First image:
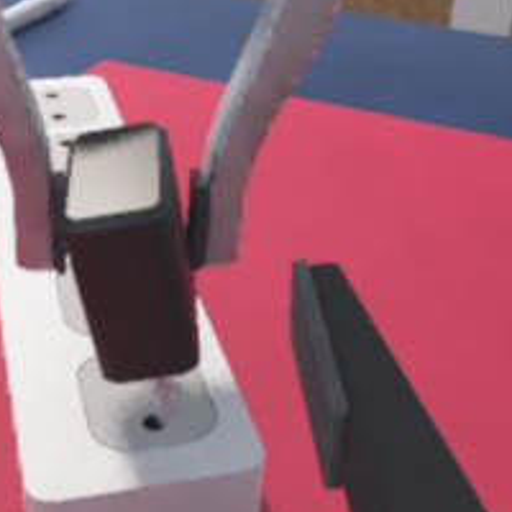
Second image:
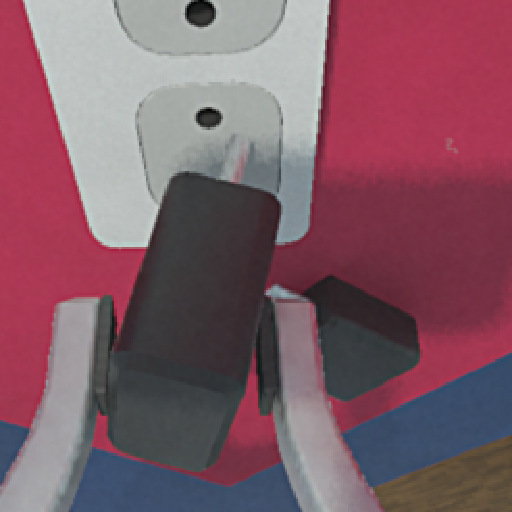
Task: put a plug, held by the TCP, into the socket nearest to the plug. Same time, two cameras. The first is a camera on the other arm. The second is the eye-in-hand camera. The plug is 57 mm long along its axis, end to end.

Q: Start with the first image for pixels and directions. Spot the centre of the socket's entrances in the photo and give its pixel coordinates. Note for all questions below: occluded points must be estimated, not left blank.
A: [145, 394]
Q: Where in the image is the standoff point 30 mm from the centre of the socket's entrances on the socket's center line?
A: [144, 283]
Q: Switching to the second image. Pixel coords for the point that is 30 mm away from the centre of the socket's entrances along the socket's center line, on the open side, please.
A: [207, 272]
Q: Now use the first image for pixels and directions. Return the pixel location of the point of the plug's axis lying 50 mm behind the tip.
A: [121, 197]
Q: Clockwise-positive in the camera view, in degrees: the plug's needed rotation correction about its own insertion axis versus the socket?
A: -11.5°
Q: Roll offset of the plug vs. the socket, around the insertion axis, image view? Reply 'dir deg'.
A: cw 11.5
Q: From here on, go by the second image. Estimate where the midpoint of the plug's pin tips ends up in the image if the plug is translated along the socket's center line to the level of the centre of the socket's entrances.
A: [232, 164]
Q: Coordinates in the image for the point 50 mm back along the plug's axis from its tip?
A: [175, 389]
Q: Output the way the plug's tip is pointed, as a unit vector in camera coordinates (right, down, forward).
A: [0.22, -0.82, 0.52]
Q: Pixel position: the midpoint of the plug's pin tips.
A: [232, 174]
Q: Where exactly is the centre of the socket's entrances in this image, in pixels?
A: [211, 155]
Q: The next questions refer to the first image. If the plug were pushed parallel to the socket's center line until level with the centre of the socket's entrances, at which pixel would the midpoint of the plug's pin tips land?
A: [166, 399]
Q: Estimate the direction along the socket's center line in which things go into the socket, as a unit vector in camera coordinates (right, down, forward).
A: [-0.02, 0.83, 0.55]
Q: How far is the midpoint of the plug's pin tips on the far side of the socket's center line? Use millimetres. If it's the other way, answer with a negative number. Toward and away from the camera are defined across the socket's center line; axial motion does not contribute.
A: -2
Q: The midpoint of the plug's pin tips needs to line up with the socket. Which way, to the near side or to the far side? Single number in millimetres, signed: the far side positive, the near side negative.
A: 2
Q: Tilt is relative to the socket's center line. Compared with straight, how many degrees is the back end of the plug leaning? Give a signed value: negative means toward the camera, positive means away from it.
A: -2.4°
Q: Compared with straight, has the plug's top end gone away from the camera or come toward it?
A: Toward
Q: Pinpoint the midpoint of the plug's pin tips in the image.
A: [166, 388]
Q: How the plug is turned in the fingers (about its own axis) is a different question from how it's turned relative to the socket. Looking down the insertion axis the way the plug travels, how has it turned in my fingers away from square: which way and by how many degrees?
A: Clockwise, 6.4 degrees
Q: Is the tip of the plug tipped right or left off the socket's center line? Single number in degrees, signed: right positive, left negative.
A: 10.2
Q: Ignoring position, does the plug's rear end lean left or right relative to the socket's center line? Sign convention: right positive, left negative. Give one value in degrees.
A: -10.2
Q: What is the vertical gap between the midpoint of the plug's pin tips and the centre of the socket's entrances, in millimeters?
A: 3 mm
